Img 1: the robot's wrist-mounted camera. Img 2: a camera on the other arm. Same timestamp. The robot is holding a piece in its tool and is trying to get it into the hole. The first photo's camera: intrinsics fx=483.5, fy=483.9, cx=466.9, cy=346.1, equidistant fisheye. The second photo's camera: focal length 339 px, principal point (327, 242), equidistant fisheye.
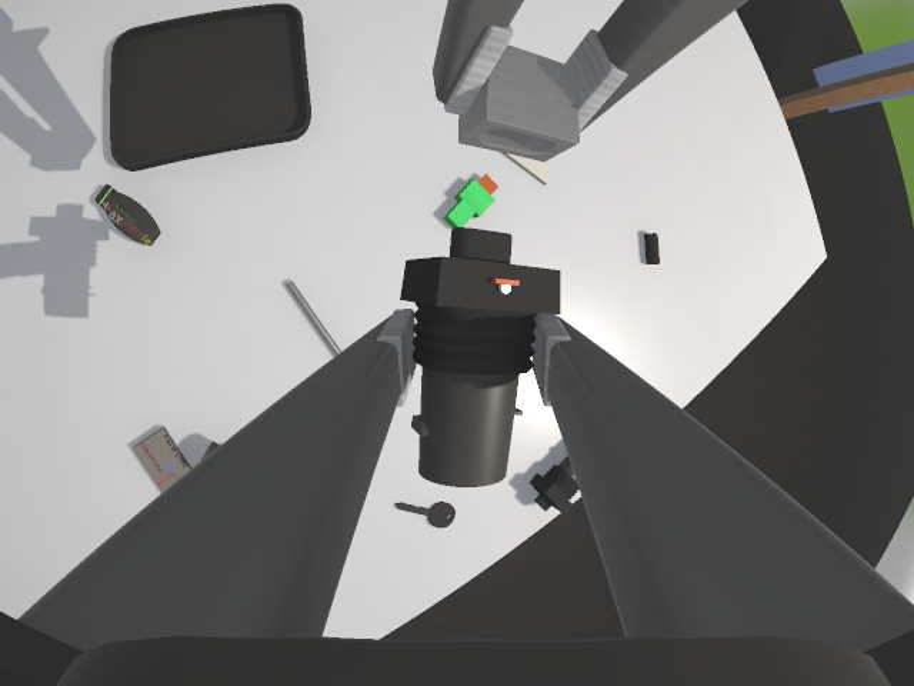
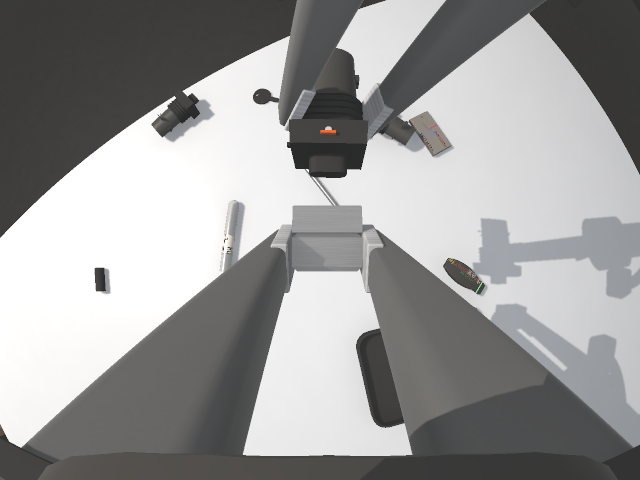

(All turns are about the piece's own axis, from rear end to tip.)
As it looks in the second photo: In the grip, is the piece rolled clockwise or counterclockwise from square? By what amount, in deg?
Counterclockwise, 25°
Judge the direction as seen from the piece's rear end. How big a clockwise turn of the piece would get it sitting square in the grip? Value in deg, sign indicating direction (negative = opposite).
-25
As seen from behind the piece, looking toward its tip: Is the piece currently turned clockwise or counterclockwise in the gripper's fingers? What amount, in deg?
Clockwise, 25°
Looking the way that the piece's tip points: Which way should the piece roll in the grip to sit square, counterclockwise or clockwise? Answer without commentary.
Counterclockwise
